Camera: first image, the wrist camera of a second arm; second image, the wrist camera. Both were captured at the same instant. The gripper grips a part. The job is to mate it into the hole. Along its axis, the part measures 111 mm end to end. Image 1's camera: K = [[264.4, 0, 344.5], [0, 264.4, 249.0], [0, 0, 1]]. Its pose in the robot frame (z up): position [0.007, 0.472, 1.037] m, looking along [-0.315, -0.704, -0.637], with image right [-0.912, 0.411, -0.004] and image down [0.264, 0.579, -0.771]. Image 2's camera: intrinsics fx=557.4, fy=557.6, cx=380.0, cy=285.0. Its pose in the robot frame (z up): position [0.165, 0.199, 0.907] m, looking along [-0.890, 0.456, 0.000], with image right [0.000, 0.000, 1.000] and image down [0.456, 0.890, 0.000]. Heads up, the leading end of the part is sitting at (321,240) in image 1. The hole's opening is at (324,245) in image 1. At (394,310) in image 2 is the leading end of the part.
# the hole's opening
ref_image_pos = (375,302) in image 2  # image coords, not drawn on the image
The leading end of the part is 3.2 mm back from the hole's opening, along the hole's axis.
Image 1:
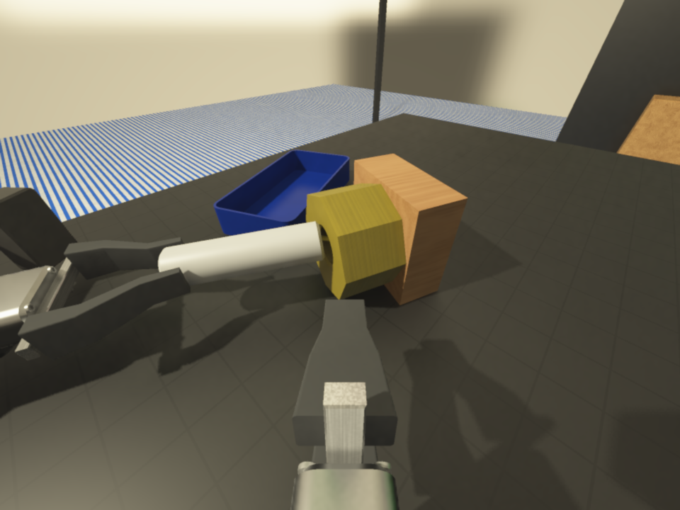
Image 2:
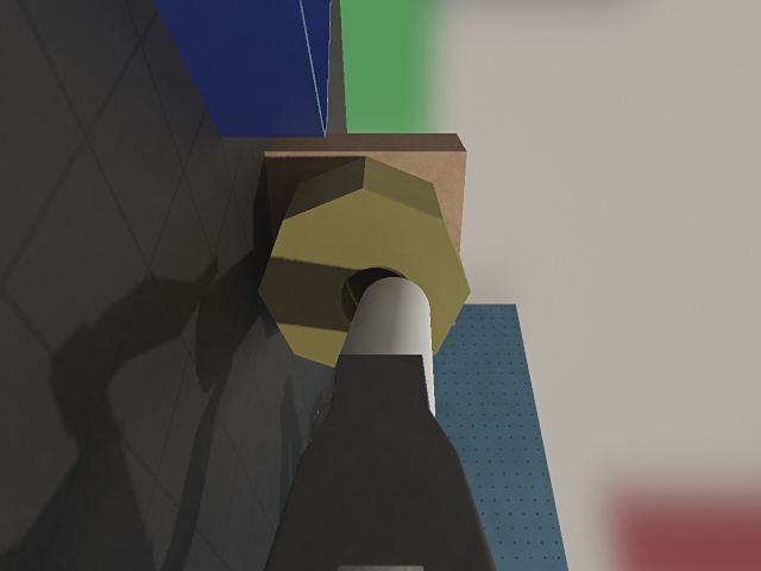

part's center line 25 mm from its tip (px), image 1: (288,246)
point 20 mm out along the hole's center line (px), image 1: (300,252)
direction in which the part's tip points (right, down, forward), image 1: [0.98, -0.18, 0.11]
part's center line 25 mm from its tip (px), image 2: (391,329)
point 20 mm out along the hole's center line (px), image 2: (375,326)
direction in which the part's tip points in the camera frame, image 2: [0.07, -0.25, 0.97]
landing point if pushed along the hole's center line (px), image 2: (394,306)
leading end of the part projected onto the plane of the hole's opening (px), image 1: (325,239)
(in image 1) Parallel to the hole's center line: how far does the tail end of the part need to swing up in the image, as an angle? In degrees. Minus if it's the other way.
-5
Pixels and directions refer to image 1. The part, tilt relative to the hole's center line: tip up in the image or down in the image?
down
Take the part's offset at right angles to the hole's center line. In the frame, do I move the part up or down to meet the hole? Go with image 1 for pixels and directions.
down
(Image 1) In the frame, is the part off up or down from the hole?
up
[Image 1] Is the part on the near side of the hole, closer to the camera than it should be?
Yes
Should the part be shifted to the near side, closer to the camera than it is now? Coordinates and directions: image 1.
No
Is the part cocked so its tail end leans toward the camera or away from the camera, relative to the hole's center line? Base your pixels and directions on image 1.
away
